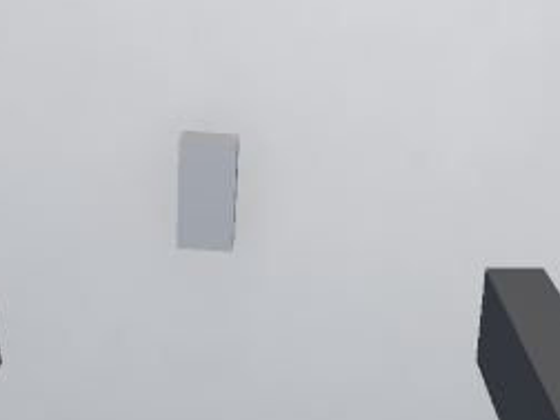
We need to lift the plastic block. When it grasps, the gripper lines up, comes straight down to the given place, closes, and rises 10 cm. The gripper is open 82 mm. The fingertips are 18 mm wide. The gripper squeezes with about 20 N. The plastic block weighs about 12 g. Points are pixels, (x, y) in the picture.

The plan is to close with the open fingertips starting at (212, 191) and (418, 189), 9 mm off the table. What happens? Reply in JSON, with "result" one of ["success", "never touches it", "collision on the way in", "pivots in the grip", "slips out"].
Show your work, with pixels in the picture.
Way in: a finger hits the plastic block at (189, 176).
Answer: {"result": "collision on the way in"}
